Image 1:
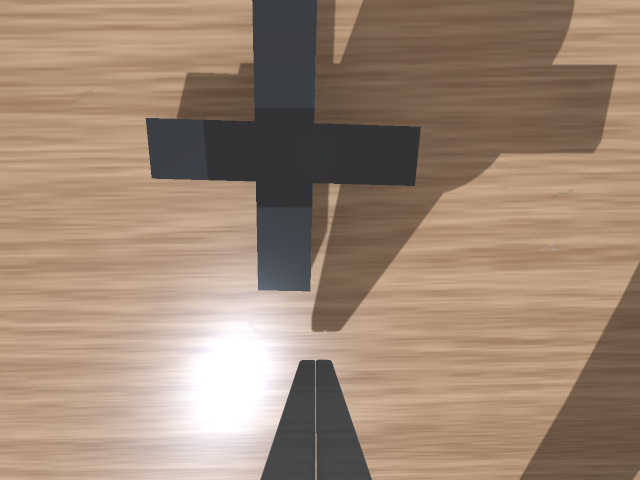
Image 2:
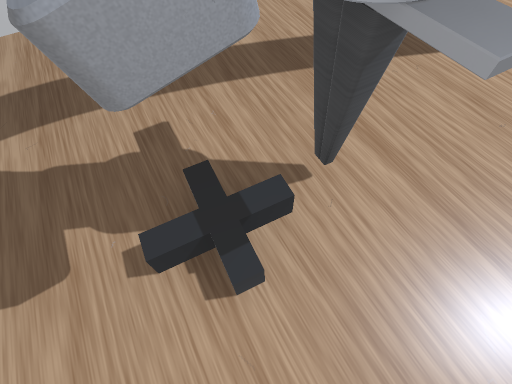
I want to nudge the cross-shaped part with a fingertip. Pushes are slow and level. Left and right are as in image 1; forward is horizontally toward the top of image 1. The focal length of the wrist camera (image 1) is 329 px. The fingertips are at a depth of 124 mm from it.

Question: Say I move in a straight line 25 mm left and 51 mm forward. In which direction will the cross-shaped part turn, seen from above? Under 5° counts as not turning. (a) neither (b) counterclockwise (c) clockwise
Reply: c

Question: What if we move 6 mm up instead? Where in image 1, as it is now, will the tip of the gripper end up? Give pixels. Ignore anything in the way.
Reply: (315, 376)

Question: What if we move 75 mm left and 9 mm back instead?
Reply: (118, 387)

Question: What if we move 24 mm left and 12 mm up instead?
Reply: (244, 389)
